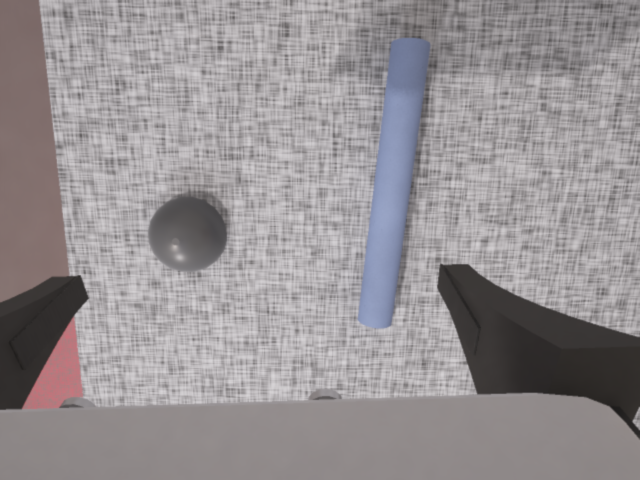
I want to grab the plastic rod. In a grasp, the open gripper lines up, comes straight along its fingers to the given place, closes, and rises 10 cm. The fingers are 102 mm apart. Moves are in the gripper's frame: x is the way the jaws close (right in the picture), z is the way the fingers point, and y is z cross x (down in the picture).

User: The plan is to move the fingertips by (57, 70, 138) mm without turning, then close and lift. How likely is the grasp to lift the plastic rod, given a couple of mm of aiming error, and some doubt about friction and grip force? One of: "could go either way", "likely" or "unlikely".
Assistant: likely

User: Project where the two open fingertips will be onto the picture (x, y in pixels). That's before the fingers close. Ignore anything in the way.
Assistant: (303, 259) and (452, 254)
